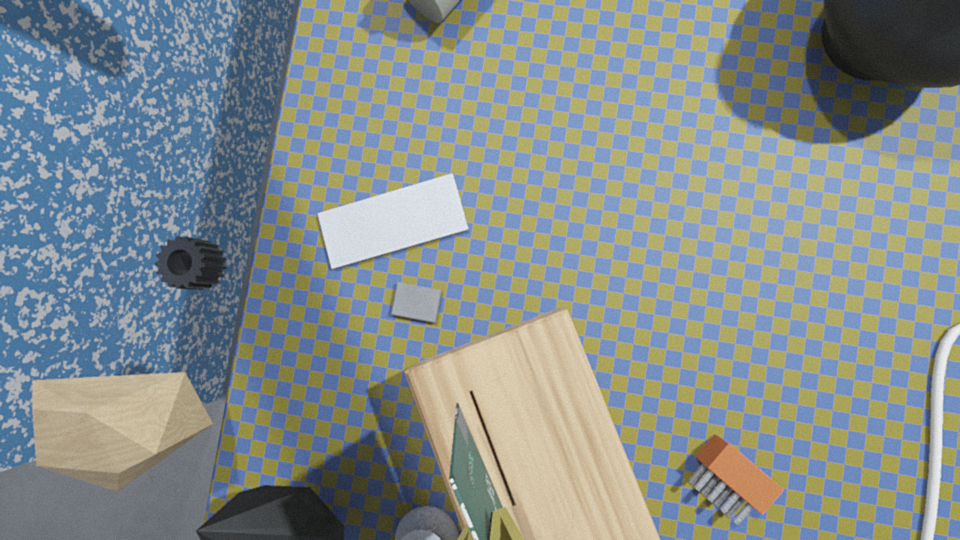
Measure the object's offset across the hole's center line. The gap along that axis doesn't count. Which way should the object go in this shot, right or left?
It should go right.
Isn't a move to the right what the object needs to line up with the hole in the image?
Yes
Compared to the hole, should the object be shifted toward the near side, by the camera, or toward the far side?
Toward the far side, 1.3 mm.
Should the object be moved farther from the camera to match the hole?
Yes
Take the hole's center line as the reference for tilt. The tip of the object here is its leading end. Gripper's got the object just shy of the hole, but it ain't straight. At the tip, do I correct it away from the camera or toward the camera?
Toward
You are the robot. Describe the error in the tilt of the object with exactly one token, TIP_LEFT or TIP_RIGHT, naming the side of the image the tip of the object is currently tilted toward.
TIP_LEFT
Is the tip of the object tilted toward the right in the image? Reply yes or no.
no
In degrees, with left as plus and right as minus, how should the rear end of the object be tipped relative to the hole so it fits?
+6°
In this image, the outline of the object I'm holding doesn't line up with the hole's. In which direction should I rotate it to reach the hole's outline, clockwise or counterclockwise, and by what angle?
Clockwise, 2°.
